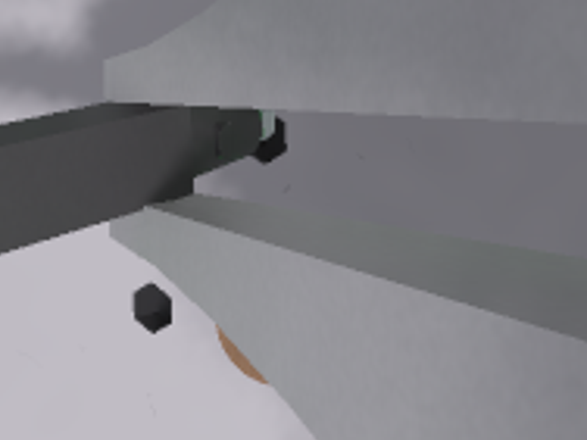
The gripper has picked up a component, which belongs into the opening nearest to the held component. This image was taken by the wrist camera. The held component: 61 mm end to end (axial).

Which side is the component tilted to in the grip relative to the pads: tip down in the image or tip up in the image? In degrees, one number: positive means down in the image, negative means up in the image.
-6

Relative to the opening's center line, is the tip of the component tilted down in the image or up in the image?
Up

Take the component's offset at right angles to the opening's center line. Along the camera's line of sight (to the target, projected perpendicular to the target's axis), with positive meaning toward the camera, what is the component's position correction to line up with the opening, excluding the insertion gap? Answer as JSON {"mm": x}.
{"mm": -4.7}

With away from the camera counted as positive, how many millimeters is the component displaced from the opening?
-4.7 mm

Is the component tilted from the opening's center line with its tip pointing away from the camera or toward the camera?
Toward

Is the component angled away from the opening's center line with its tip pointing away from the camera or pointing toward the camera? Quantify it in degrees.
3° toward

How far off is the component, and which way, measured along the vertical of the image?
2.0 mm toward the top

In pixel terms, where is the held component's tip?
(260, 119)

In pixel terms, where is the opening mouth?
(263, 136)

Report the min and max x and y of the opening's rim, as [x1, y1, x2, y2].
[243, 111, 284, 161]

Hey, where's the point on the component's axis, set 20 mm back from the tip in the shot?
(147, 148)

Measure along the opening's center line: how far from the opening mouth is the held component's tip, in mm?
8.2 mm

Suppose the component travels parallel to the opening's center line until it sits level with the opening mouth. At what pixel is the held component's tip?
(297, 115)
